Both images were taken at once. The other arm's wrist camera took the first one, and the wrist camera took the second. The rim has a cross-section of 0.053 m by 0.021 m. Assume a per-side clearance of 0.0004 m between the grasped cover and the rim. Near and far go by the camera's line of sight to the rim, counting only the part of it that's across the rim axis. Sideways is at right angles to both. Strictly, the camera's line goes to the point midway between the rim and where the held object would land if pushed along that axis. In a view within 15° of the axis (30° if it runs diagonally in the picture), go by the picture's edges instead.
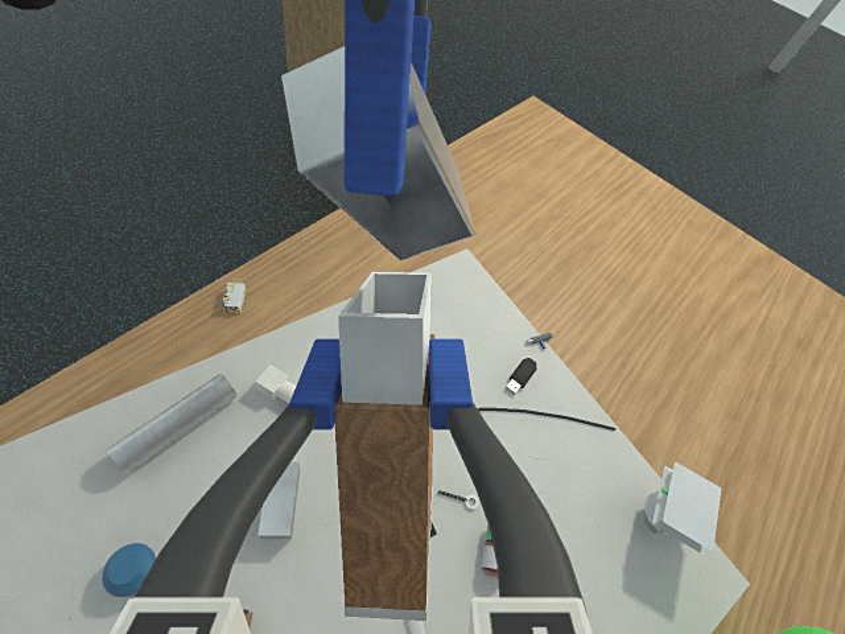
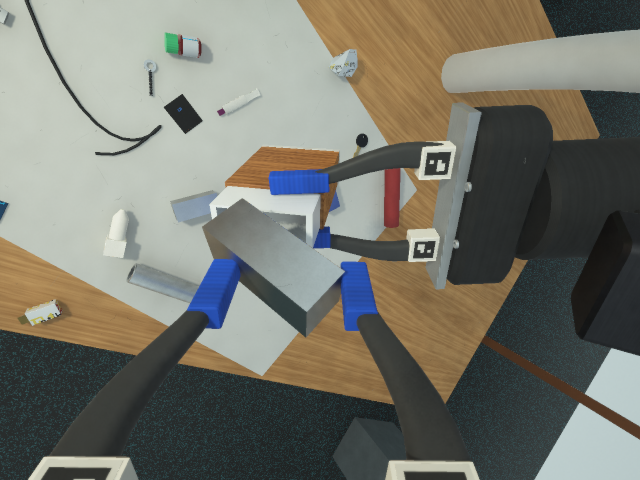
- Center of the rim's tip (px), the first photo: (393, 290)
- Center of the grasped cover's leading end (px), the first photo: (407, 211)
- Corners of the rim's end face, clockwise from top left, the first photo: (372, 271), (430, 272), (423, 318), (338, 316)
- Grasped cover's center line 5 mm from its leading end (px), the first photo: (402, 192)
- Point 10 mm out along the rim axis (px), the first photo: (392, 257)
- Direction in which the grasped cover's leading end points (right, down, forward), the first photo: [0.22, 0.94, -0.24]
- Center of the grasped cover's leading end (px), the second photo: (290, 248)
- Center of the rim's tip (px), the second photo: (261, 227)
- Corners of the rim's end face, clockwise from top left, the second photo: (209, 204), (312, 214), (312, 249), (215, 239)
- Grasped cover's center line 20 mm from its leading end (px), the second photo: (257, 279)
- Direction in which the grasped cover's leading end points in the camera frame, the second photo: [0.64, -0.60, 0.48]
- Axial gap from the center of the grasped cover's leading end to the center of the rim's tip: 25.1 mm
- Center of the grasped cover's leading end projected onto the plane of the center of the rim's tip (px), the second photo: (303, 221)
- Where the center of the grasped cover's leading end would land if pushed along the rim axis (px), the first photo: (407, 312)
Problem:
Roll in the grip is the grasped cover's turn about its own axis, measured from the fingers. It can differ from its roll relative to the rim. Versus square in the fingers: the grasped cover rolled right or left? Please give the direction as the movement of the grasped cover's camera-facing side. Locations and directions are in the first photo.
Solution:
Left
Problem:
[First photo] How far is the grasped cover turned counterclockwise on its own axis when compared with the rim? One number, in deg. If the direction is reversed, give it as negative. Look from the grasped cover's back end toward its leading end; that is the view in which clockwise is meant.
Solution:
-11
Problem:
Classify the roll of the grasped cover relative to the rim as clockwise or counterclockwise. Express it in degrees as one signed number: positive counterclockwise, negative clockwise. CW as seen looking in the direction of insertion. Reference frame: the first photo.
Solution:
-11
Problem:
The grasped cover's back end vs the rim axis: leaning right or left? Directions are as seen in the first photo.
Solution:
Left
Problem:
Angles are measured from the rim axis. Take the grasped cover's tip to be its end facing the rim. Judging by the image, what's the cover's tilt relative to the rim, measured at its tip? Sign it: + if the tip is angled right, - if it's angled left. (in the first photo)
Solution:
12°
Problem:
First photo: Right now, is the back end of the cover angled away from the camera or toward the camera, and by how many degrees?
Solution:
Away from the camera, 33 degrees
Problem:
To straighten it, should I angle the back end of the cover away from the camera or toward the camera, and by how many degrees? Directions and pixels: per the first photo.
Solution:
Toward the camera, 33 degrees
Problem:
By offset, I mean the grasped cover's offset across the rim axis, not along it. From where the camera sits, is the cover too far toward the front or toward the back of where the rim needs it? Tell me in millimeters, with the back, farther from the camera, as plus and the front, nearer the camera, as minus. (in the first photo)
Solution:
-22.3 mm
